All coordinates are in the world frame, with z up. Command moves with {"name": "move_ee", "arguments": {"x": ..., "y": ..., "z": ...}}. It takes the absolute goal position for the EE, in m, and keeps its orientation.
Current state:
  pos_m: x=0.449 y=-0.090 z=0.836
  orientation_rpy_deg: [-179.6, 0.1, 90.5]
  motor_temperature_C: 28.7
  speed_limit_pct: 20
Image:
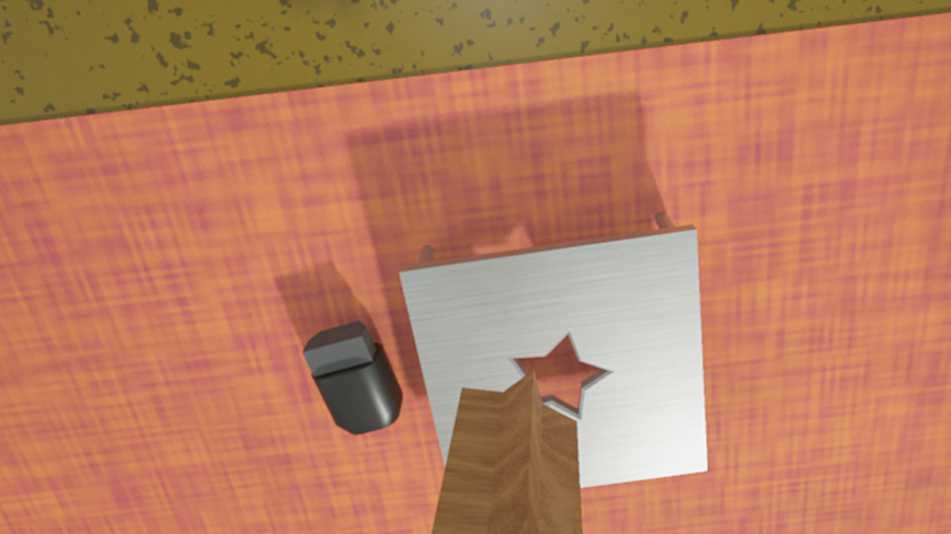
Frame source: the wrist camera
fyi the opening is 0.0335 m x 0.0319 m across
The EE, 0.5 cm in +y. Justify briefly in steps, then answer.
Now at x=0.449 y=-0.090 z=0.836
Move by x=0.000 y=0.005 z=0.000
x: 0.449 + 0.000 = 0.449
y: -0.090 + 0.005 = -0.085
z: 0.836 + 0.000 = 0.836
=> {"name": "move_ee", "arguments": {"x": 0.449, "y": -0.085, "z": 0.836}}
